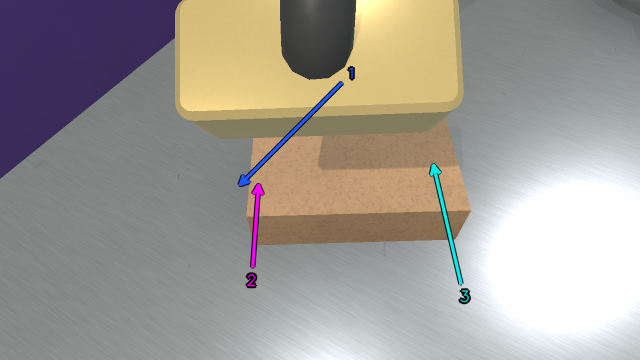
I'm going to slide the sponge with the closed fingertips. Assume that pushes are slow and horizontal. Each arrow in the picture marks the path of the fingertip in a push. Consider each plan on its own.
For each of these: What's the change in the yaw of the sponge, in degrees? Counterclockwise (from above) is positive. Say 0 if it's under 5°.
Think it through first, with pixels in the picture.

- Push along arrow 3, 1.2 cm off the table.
Center of mass: [352, 173]
Path: [460, 283] to [433, 165]
Looking along the push, its line passes 4.0 cm right of the center of mass.
Pushing on the right turns it counterclockwise.
Answer: 33

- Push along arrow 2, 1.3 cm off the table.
Center of mass: [352, 173]
Path: [252, 266] to [258, 185]
Looking along the push, its line passes 4.4 cm left of the center of mass.
Pushing on the left turns it clockwise.
Answer: -25
